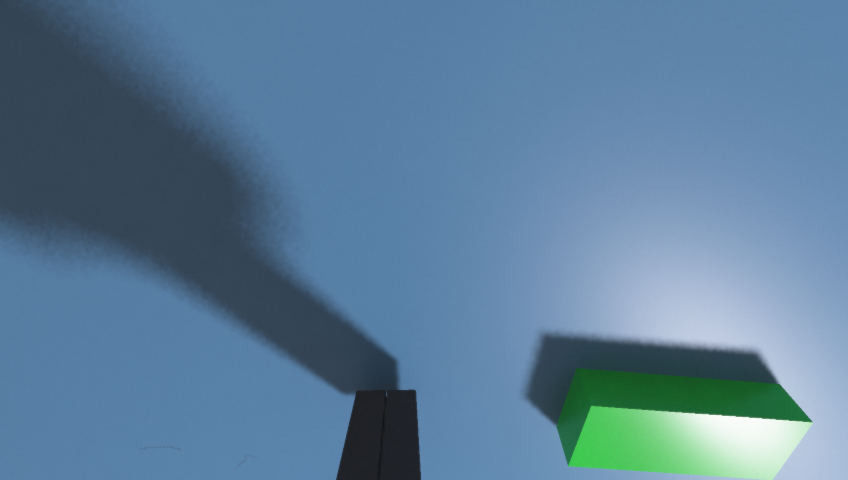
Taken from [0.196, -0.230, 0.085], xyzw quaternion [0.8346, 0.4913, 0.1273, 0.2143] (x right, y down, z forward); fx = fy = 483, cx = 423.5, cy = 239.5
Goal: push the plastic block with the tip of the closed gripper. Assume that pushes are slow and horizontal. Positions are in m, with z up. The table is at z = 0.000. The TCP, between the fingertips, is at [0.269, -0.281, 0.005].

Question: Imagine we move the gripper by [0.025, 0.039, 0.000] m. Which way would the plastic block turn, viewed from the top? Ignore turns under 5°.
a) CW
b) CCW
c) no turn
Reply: c
